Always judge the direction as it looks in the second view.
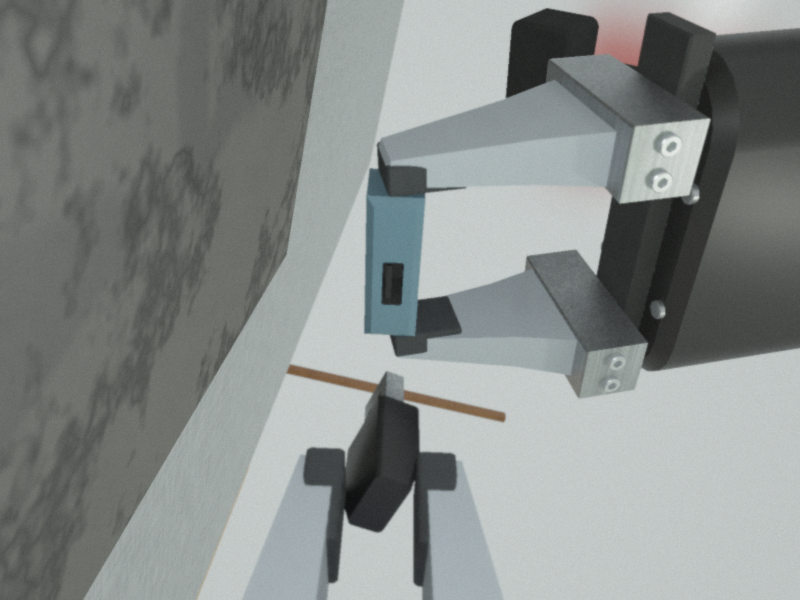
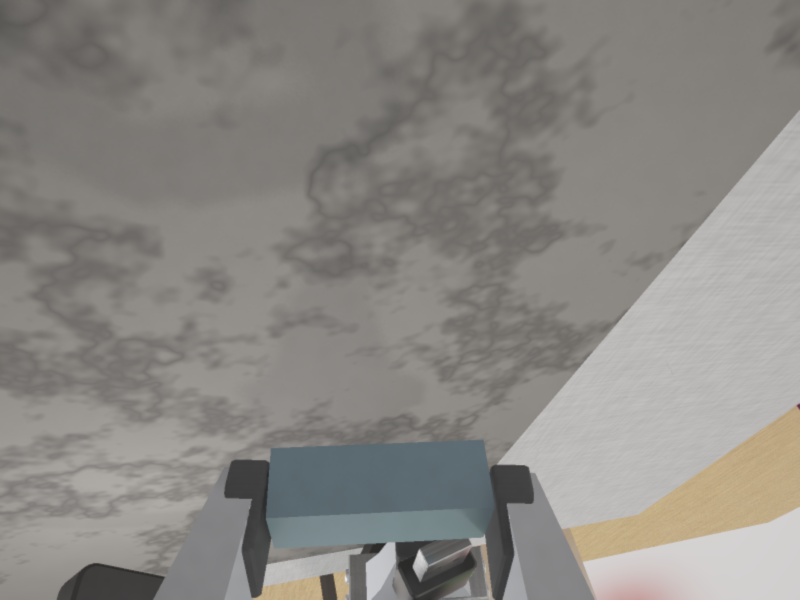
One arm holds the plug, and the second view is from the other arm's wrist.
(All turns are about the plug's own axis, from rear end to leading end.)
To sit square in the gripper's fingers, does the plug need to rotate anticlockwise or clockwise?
Clockwise
